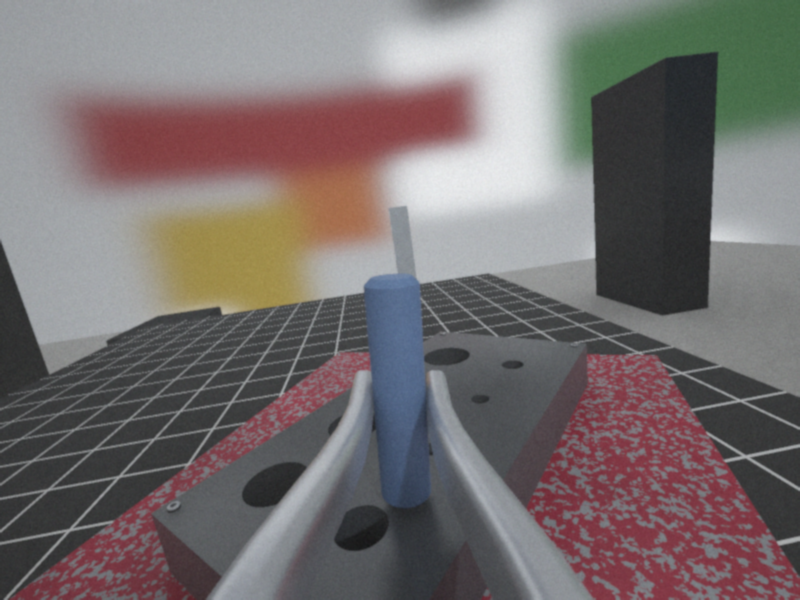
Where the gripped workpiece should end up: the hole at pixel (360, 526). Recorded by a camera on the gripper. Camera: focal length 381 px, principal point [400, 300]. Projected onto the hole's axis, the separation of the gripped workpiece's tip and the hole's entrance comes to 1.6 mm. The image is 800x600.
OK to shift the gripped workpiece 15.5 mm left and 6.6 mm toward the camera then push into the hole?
Not yet. Swing the gripped workpiece's top 4° left, pivoting on its tip. Then make that move, and guide it straight in.

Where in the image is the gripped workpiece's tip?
[406, 494]

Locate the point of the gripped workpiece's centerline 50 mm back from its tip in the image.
[396, 346]

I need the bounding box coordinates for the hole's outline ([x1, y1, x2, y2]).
[332, 505, 388, 551]

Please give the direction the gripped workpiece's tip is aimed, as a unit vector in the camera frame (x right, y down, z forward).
[0.07, 0.98, 0.20]

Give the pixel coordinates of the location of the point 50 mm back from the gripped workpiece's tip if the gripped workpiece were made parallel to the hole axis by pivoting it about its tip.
[383, 348]
